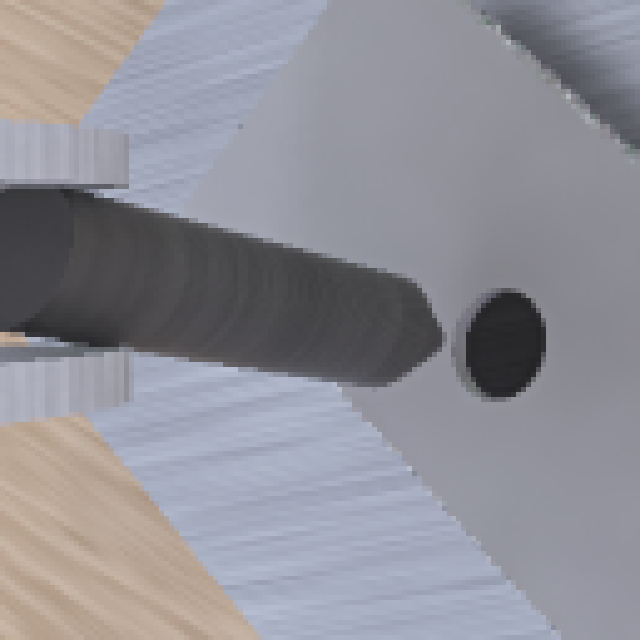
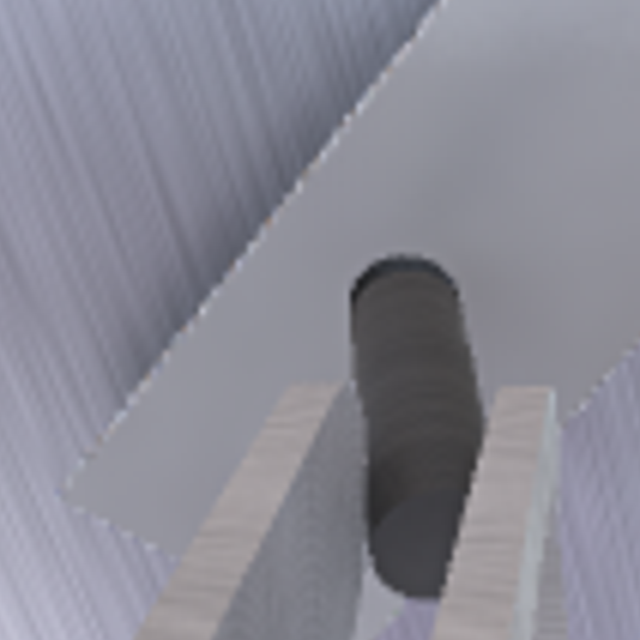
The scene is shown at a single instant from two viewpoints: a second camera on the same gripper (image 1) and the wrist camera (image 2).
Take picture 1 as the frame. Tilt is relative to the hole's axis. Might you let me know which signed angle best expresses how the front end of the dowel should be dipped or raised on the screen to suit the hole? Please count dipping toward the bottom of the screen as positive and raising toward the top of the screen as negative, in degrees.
-6°
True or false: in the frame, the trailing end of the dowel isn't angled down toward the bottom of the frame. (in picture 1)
True
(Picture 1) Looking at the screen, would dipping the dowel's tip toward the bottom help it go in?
No
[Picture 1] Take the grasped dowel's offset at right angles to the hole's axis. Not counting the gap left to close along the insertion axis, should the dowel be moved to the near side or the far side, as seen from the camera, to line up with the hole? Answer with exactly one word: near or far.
near
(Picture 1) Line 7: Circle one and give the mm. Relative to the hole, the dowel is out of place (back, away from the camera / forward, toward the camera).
Back, away from the camera, 4 mm
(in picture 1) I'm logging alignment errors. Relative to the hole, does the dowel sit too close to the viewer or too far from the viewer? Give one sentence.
It sits too far from the viewer.
